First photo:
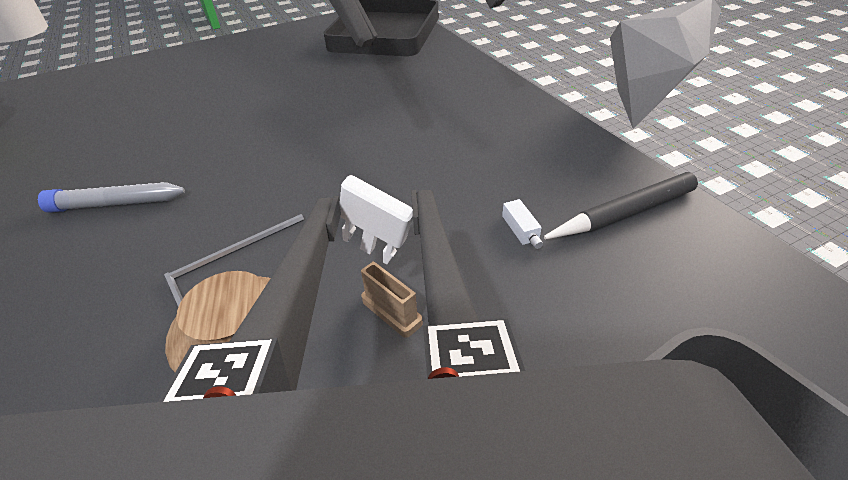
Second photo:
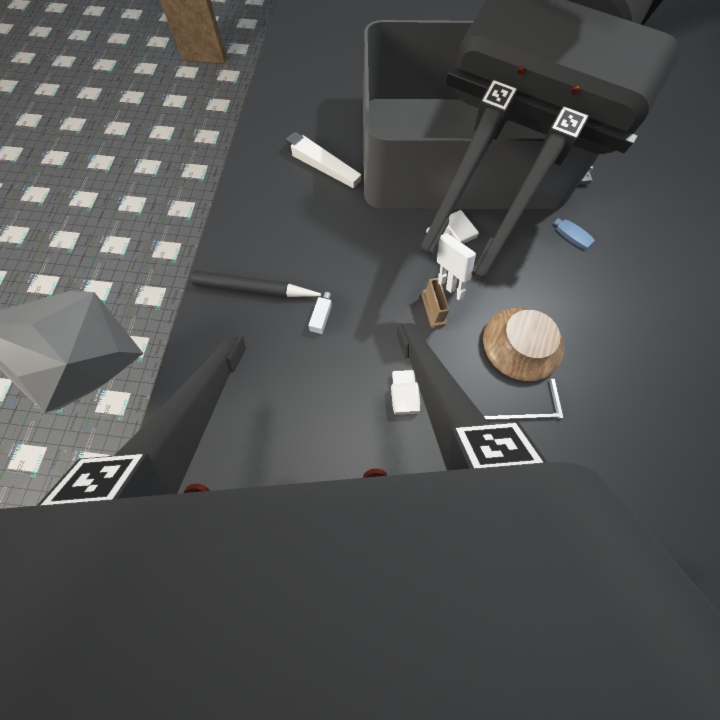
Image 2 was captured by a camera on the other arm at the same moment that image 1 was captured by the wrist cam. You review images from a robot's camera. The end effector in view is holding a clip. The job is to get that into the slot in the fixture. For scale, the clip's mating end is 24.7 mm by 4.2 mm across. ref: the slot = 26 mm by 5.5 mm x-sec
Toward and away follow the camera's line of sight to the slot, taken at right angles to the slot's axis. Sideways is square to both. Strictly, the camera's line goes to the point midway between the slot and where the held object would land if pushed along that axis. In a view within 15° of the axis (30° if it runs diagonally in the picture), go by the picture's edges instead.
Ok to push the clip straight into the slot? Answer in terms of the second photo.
No. Tilt the clip's rear end 12 deg right and 15 deg toward the camera, pivoting on its bottom. Twist it 19 deg clockwise, as seen from its rear end. Move the clip 6.4 mm left and 4.9 mm away from the camera. Then push it straight in.
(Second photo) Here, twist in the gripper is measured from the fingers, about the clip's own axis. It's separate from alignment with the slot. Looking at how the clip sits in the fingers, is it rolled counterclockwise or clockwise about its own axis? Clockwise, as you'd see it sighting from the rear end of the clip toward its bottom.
clockwise
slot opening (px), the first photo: [387, 281]
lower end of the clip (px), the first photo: [367, 248]
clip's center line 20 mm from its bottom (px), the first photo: [373, 222]
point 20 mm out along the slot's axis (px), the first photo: [382, 250]
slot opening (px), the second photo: [439, 294]
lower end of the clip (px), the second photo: [450, 290]
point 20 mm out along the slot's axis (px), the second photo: [445, 279]
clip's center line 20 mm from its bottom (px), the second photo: [454, 266]
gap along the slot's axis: 17.3 mm
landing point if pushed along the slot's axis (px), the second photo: [445, 303]
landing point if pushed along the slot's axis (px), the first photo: [372, 275]
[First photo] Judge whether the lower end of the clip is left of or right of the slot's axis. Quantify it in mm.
6.3 mm left
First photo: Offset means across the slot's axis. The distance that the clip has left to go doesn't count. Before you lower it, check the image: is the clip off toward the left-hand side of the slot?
Yes
